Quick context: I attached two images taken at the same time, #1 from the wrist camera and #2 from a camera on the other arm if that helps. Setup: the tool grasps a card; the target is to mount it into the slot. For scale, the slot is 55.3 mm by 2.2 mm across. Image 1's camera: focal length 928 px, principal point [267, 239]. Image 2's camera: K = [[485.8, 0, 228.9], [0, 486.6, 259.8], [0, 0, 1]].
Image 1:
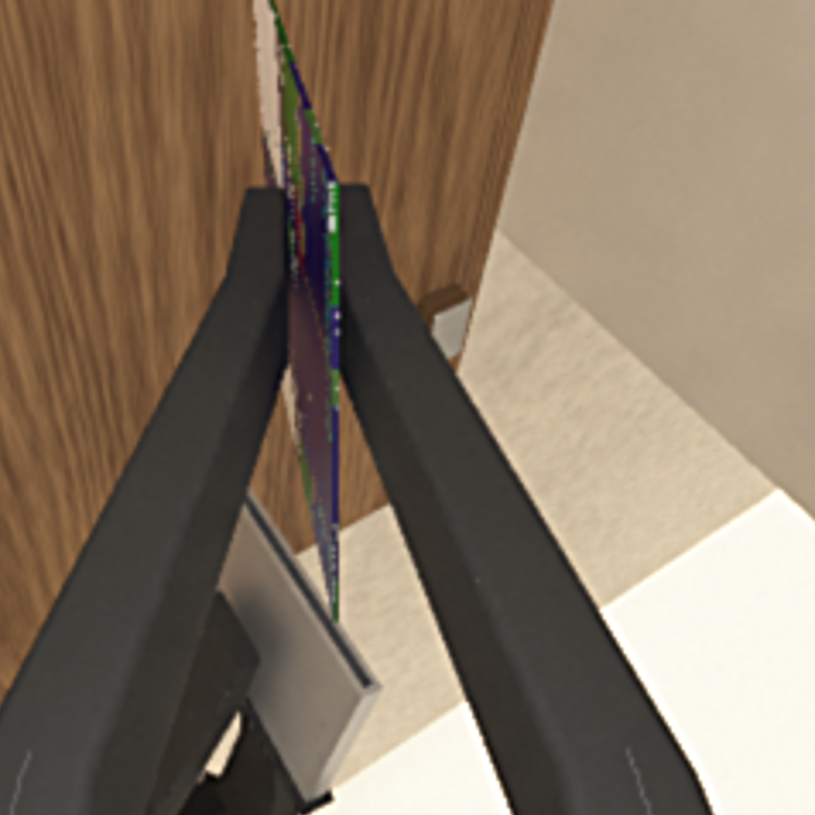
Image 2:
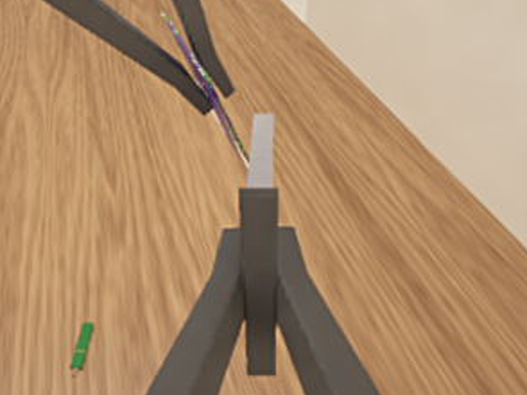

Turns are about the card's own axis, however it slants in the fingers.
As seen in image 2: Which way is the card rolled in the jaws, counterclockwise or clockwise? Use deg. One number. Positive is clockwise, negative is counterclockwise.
10
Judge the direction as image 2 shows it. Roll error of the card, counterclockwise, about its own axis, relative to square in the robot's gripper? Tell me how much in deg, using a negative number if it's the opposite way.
-10
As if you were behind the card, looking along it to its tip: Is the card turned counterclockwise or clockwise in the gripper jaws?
counterclockwise
